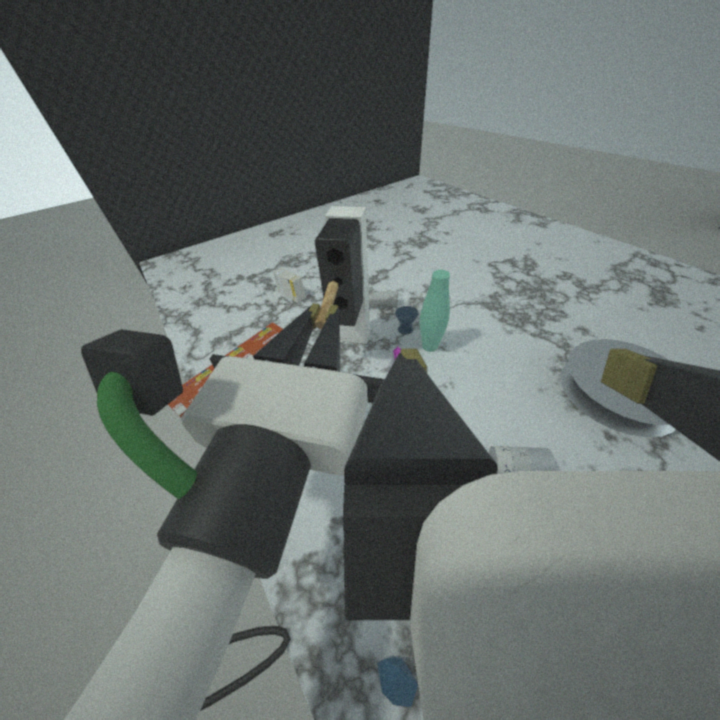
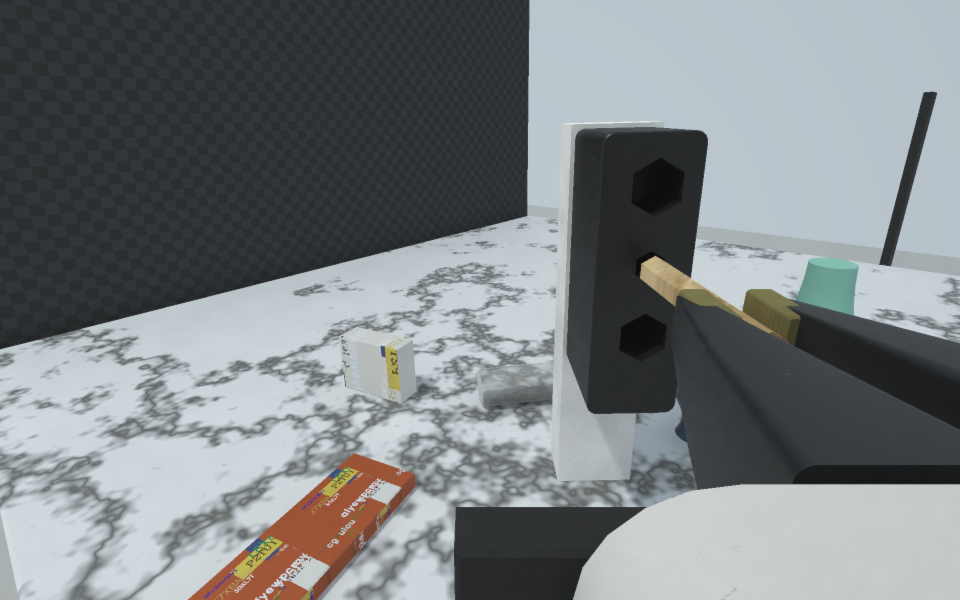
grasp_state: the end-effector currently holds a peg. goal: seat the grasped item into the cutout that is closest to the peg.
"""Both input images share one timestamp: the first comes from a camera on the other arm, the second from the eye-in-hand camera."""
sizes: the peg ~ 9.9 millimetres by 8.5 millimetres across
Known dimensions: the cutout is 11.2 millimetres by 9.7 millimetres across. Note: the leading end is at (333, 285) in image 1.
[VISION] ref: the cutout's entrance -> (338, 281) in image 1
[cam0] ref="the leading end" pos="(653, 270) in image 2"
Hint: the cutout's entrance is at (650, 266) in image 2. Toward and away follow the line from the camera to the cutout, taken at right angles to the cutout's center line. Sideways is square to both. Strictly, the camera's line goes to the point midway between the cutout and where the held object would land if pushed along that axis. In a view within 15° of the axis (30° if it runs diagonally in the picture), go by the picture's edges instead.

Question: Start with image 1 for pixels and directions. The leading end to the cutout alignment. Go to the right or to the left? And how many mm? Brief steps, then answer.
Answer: Leading end at (333, 285), cutout at (338, 281)
Gap along the axis ≈ 9.6 mm
Pushed straight in, it lands at (335, 280)
Its miss has a component of 2.7 px to the left
Scale that way ≈ 1.01 px/mm
Offset = 2.7 / 1.01 = 2.7 mm
Final answer: 2.7 mm right

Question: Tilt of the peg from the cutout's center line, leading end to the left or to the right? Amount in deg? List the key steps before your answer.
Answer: Leading end at (333, 285)
50 mm back along its center line: (322, 318)
If it were straight, that would be at (318, 317)
The difference has a component of 4.0 px to the right
At about 1.15 px/mm, that's 4.0 / 1.15 = 3.5 mm
Its tail end leans asin(3.5 / 50) = 4° that way, so its leading end points to the left
Final answer: 4 deg left

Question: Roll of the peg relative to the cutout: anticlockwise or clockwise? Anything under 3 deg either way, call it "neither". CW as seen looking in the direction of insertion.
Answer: neither

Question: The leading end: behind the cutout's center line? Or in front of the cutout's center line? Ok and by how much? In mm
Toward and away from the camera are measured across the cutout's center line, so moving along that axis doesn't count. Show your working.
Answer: Image 1: leading end at (333, 285), cutout at (338, 281)
Image 2: leading end at (653, 270), cutout at (650, 266)
Let g be the gap along the axis, d the offset away from image 1's camera, and s the offset to the right in image 1
s ≈ -2.7 mm
In image 1 it looks 5.3 mm out along the axis: 0.6 g + 0.8 d + 0.01 s = 5.3
In image 2 it looks 0.2 mm across the axis (down is positive): 0.97 d - 0.25 s = 0.2
Solving: g = 9.5 mm, d = -0.5 mm
Final answer: 0.5 mm in front

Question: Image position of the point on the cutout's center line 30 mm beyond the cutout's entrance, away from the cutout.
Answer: (330, 299)

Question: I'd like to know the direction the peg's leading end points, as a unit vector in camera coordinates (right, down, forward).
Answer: [0.14, -0.72, 0.68]

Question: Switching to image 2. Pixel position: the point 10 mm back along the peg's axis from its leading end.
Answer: (666, 280)

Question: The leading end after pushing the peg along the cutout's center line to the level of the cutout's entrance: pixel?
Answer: (644, 262)

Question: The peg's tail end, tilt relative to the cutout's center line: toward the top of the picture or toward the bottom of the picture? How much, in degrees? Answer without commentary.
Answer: 0 deg

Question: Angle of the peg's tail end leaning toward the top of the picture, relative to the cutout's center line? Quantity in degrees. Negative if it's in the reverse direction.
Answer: 0

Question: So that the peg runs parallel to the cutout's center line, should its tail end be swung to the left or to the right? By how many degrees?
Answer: 4 deg left

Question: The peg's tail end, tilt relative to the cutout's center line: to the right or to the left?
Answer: Right
